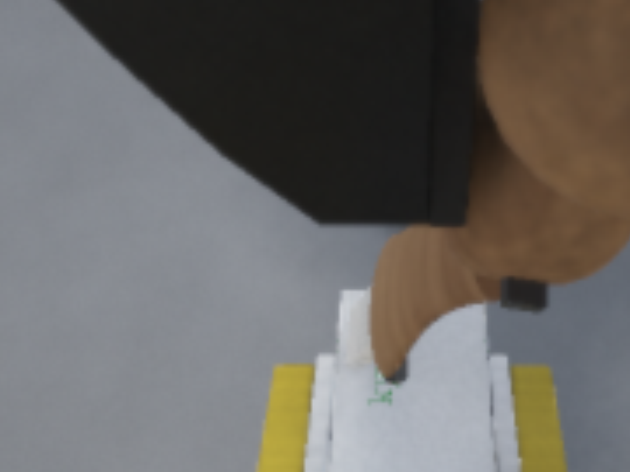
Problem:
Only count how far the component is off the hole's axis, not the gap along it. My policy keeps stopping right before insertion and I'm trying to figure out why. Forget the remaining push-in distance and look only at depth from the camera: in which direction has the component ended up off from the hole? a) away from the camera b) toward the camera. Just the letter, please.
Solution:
a
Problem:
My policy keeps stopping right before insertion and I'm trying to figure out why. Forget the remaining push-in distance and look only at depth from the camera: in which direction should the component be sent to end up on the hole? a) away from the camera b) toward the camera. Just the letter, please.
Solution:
b
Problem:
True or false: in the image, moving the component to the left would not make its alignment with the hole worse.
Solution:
False
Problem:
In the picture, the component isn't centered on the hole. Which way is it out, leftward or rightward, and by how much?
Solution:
Leftward, 5 mm
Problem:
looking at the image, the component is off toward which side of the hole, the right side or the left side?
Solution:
the left side
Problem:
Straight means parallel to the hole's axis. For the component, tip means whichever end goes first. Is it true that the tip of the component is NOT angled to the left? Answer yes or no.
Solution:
no
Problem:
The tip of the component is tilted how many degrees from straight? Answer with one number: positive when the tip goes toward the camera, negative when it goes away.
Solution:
-26°
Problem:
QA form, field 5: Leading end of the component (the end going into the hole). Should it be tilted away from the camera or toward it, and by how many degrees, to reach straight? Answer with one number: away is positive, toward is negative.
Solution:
-26°
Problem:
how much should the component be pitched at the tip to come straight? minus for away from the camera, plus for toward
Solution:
+26°
